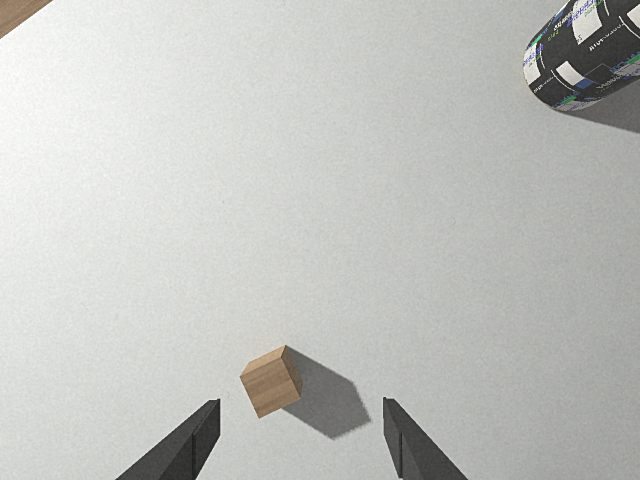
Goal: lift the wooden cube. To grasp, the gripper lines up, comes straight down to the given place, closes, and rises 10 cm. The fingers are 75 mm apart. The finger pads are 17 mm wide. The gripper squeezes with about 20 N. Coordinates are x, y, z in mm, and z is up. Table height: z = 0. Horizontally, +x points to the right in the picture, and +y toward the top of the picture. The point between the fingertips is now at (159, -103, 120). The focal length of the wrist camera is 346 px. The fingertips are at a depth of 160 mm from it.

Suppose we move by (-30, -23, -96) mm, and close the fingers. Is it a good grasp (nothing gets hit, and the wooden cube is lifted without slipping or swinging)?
Yes.

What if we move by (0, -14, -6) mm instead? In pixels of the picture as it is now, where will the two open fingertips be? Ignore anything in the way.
(224, 440) and (381, 439)

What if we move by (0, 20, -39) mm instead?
(240, 349) and (370, 348)

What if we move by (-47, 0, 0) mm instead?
(118, 416) and (280, 415)

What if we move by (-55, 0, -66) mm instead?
(166, 368) and (281, 367)

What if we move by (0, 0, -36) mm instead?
(239, 386) and (371, 385)

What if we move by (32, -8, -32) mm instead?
(295, 403) and (431, 402)

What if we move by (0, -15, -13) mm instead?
(227, 434) and (378, 433)

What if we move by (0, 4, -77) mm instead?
(253, 356) and (363, 355)
